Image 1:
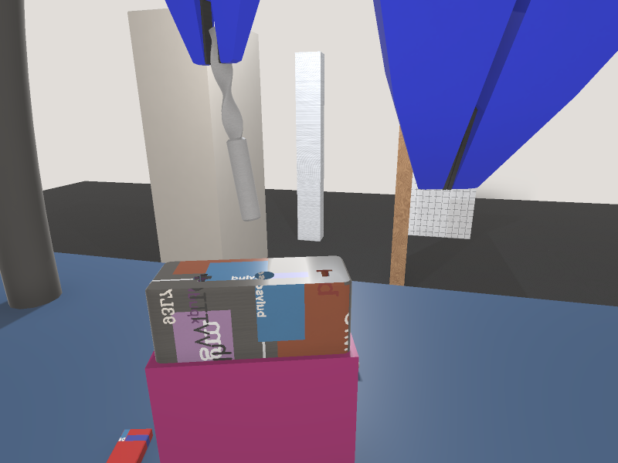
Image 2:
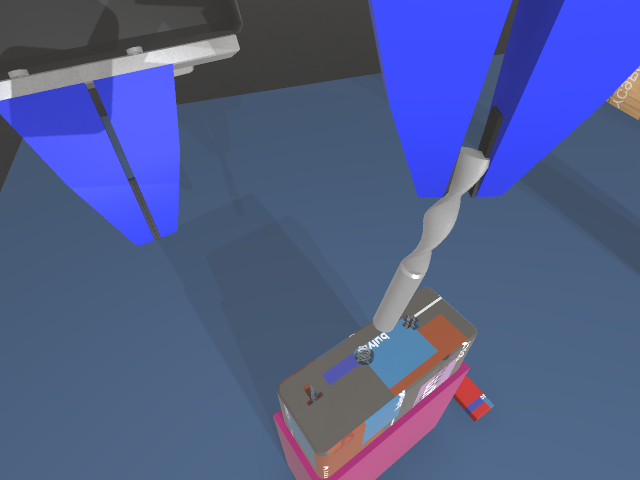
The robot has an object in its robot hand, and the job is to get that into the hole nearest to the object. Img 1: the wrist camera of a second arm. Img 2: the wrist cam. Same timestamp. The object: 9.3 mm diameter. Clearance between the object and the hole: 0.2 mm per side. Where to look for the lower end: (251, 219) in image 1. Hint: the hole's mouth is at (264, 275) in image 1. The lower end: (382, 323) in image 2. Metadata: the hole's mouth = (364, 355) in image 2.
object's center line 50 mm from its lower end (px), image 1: (230, 112)
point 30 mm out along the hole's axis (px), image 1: (261, 217)
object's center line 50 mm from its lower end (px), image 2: (426, 244)
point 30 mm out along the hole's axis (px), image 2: (368, 321)
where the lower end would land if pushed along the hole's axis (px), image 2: (377, 355)
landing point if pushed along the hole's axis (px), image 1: (254, 272)
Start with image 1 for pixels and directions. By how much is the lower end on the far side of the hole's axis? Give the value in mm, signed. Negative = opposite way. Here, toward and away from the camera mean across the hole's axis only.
3.8
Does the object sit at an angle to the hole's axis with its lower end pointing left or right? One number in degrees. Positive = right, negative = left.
8
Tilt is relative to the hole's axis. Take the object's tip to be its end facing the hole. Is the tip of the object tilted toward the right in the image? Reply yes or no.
yes
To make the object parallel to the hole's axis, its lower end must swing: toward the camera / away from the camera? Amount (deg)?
away, 7°
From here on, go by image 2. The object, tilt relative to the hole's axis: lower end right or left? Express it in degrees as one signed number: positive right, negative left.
-10
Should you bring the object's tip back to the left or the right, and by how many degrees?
The right, 10°
